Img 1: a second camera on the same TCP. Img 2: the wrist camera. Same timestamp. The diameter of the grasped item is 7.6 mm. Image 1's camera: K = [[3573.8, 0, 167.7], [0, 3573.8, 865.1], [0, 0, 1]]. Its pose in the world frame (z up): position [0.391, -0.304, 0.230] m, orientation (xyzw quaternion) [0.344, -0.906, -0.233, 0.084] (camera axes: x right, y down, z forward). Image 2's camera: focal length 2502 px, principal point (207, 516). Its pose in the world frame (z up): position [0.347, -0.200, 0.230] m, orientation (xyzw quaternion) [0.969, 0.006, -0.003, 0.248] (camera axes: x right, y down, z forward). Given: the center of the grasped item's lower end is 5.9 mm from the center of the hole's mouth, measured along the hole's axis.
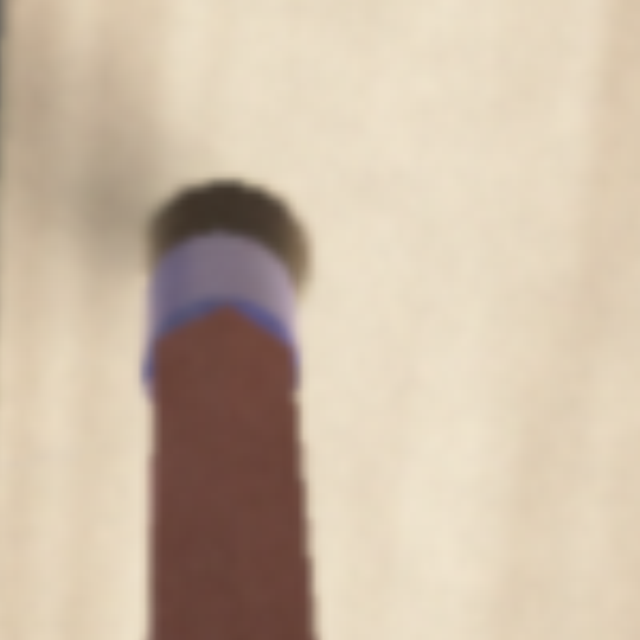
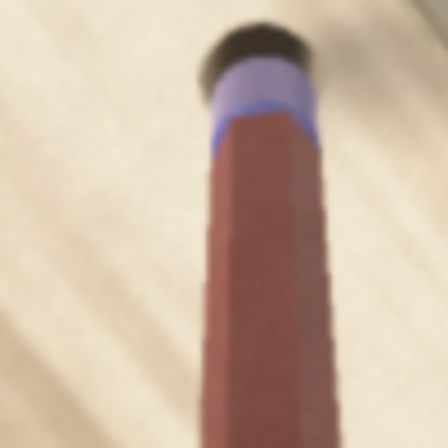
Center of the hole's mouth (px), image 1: (225, 260)
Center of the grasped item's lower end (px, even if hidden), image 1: (219, 301)
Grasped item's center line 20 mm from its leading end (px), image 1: (224, 454)
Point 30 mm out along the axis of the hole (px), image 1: (228, 489)
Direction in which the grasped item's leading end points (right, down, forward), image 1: [0.00, -0.48, 0.88]
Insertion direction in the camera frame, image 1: [0.01, -0.48, 0.88]
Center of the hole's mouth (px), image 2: (261, 80)
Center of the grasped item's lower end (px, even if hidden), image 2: (264, 104)
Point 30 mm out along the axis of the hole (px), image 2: (265, 238)
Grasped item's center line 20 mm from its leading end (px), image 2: (266, 211)
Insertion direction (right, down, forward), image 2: [0.01, -0.48, 0.88]
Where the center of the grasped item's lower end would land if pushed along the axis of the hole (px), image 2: (264, 77)
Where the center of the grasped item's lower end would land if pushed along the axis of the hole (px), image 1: (218, 261)
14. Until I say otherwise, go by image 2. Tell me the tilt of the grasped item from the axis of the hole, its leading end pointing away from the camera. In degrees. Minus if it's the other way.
-0.3
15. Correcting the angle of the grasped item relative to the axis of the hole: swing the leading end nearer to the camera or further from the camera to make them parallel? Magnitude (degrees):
0.3 degrees further
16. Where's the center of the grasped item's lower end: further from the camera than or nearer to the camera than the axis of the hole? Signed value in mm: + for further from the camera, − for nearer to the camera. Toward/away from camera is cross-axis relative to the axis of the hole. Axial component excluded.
-0.2
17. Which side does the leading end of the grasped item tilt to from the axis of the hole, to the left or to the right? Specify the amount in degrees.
0.3 degrees right
